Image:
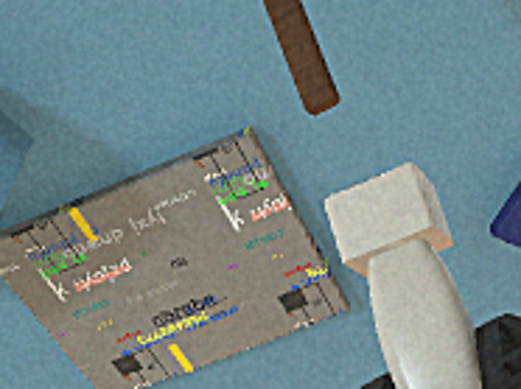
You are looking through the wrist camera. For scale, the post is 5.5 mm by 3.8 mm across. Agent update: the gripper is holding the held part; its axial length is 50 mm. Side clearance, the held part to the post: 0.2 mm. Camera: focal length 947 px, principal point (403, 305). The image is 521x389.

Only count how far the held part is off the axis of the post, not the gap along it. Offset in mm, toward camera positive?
6.7 mm

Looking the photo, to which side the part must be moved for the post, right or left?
Left

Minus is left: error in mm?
3.0 mm

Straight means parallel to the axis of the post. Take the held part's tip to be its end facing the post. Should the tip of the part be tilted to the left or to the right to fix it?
The tip should be tilted to the left.

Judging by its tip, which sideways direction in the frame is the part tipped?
Right

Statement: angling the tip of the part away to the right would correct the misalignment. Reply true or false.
false
